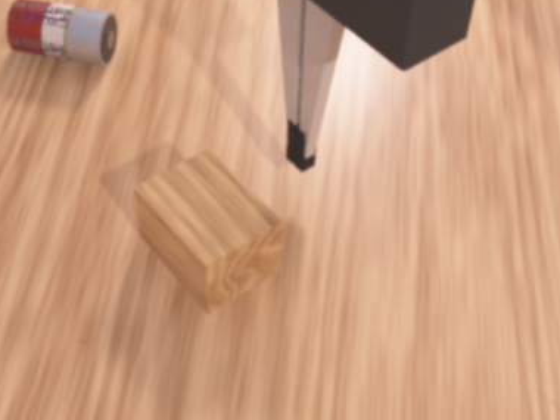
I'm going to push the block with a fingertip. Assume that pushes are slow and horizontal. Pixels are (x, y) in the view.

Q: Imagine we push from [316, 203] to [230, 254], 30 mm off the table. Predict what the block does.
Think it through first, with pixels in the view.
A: In the view, it goes mostly left.
The center of mass is at [208, 229]. Projected to the push's height, it's at [207, 217].
The push's line passes below the center of mass.
Pushing left, below the center of mass, turns it clockwise.
Answer: It slides, and turns clockwise by about 40° (seen from above).
